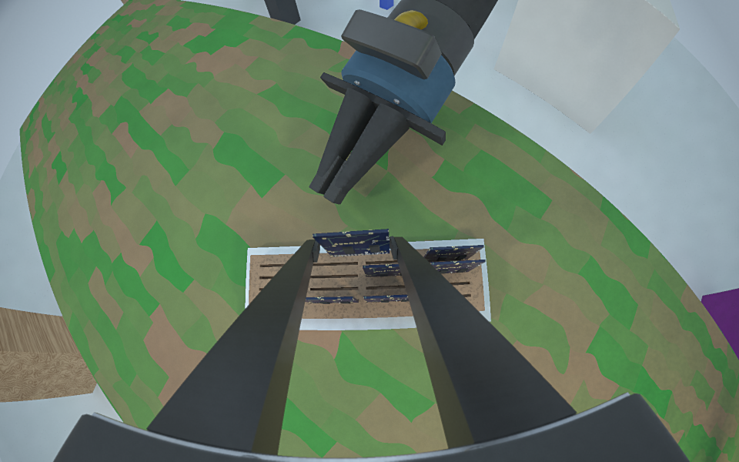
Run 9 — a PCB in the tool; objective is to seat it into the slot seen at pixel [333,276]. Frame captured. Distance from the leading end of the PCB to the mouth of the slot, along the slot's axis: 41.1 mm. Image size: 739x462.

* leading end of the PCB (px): [360, 254]
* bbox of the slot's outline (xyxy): [310, 274, 358, 278]
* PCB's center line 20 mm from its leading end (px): [356, 246]
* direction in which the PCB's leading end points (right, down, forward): [0.10, 0.27, 0.96]
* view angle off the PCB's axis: 14 degrees
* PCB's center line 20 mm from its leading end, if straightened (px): [357, 246]
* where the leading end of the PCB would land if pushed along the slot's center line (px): [364, 265]

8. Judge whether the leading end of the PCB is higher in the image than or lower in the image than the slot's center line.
higher

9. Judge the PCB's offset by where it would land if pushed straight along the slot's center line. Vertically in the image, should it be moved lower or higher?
Lower

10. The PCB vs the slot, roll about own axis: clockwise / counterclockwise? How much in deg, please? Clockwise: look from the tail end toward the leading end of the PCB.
1 degree counterclockwise
